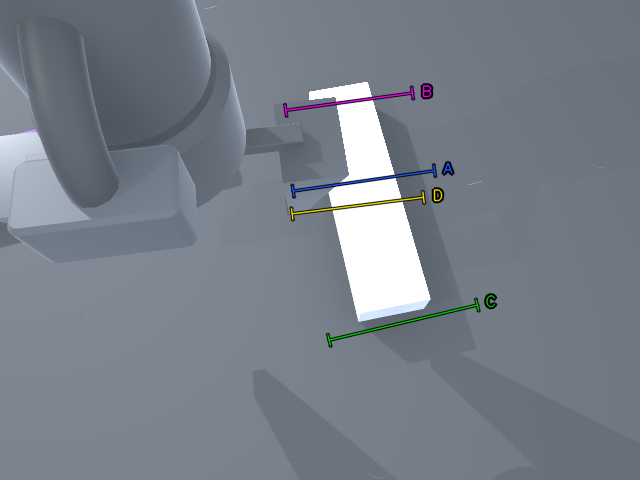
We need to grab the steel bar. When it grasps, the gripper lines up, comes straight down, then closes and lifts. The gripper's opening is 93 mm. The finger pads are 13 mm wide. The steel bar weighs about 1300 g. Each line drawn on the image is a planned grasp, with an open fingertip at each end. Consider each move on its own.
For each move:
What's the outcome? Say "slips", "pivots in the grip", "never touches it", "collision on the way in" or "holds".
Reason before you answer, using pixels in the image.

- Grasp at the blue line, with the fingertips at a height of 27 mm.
Open fingertips: [293, 191] and [434, 170]
Way in: clear.
Between the pads: nothing. They close 4 mm short of it.
Answer: never touches it

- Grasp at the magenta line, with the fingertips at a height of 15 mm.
Open fingertips: [285, 110] and [412, 93]
Way in: clear.
The fingers overlap it by 8 mm from their tips.
Width at the pads: 42 mm
Once gripped, the pads press on it head-on.
Weight: about 1300 g
Center of mass: [363, 194], 74 mm horizontally from the middle of where it's gripped
That's more twist than the pads can resist.
Answer: pivots in the grip
